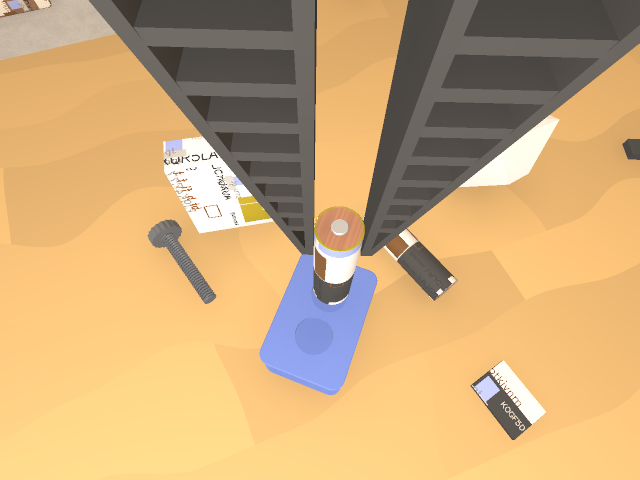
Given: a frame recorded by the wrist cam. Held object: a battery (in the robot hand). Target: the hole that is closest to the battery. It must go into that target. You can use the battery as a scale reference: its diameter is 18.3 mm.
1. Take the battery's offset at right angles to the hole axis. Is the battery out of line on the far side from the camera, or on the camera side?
On the far side from the camera, 1.0 mm.

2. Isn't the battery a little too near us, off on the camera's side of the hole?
No
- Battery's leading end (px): (331, 287)
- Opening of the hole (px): (329, 294)
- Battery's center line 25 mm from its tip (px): (333, 269)
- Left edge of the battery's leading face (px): (313, 284)
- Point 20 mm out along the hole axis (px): (331, 281)
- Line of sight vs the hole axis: 18°
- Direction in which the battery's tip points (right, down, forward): [-0.02, 0.43, 0.90]
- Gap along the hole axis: 8.7 mm
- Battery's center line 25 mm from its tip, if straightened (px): (333, 269)
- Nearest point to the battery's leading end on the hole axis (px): (330, 288)
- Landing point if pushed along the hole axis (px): (330, 292)
